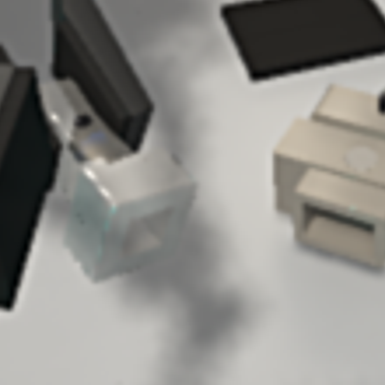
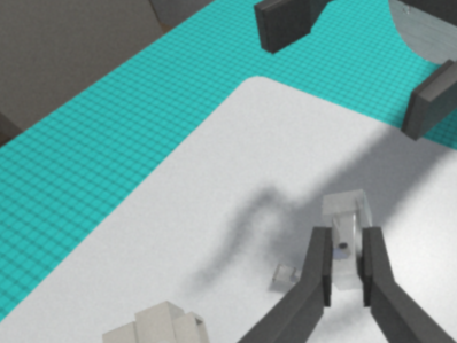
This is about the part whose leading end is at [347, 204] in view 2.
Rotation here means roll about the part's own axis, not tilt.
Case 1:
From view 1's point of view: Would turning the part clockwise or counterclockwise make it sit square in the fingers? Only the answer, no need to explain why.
counterclockwise
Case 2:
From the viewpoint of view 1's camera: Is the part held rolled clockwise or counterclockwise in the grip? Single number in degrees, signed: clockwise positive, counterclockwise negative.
14.4
